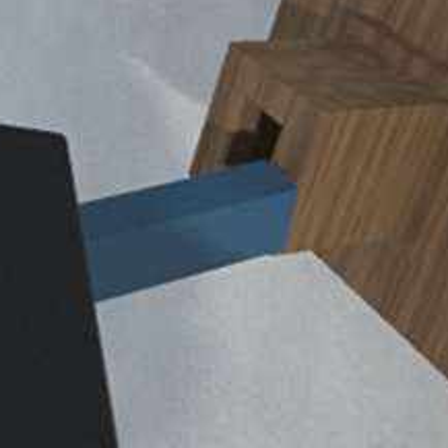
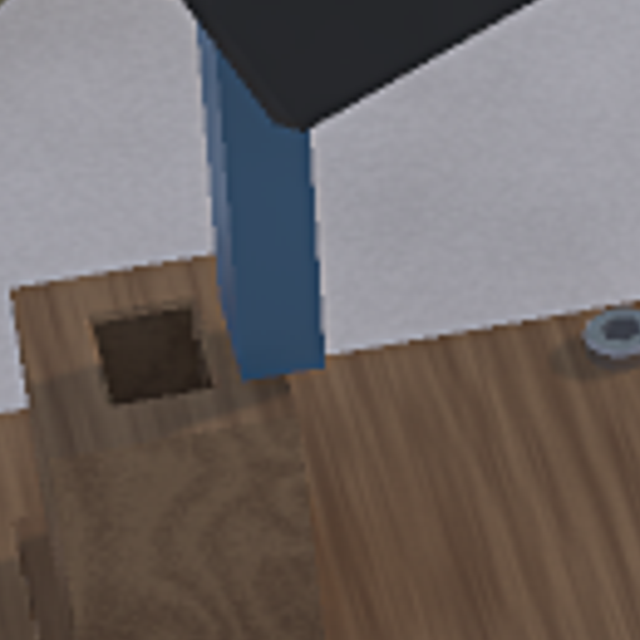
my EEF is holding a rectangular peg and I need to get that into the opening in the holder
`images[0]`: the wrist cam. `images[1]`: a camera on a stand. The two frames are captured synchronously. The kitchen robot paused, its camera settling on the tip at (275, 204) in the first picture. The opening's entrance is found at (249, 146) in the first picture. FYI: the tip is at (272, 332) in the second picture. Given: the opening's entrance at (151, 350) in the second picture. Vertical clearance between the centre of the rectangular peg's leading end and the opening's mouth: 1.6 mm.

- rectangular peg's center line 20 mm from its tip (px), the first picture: (115, 245)
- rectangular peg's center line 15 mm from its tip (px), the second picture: (258, 153)
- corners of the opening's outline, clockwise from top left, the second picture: (90, 318), (190, 300), (213, 384), (111, 402)
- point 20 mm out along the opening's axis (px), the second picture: (115, 90)
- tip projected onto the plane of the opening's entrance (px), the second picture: (274, 352)
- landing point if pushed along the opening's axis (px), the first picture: (286, 203)
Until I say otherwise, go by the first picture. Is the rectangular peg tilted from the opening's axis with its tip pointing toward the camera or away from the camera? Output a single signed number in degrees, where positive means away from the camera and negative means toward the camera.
-3.0
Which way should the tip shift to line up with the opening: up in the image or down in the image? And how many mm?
up, 6.4 mm
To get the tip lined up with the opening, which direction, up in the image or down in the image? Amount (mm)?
up, 6.4 mm
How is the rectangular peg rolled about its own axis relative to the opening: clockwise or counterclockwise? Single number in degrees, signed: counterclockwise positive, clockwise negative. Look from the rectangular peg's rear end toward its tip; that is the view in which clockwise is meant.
0.6
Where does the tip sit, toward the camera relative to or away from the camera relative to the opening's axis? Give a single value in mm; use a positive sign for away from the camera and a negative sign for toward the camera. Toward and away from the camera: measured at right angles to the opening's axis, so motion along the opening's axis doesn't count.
-4.4
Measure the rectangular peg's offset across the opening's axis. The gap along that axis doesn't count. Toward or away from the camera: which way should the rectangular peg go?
Away from the camera
